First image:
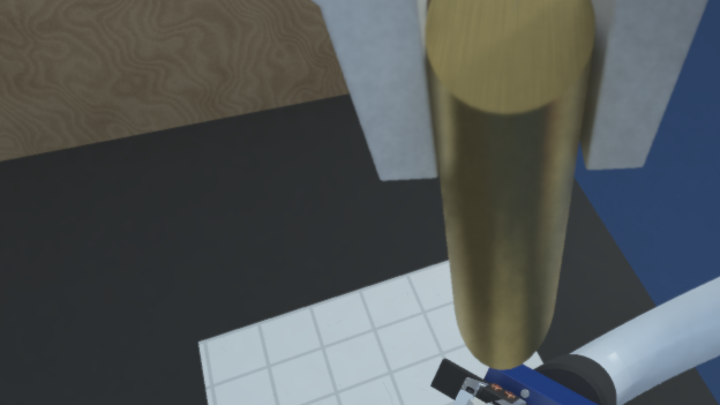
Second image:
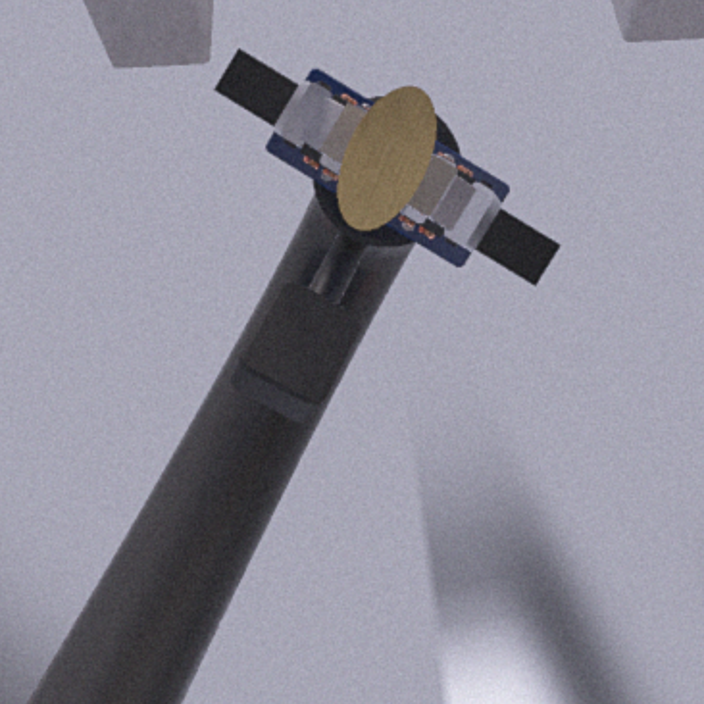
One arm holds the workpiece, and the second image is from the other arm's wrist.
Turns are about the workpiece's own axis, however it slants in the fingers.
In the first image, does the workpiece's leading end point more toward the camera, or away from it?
away
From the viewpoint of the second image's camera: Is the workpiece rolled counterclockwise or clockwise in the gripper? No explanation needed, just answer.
counterclockwise
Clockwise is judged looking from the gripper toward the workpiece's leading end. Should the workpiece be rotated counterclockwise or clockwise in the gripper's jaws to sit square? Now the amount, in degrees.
7 deg counterclockwise
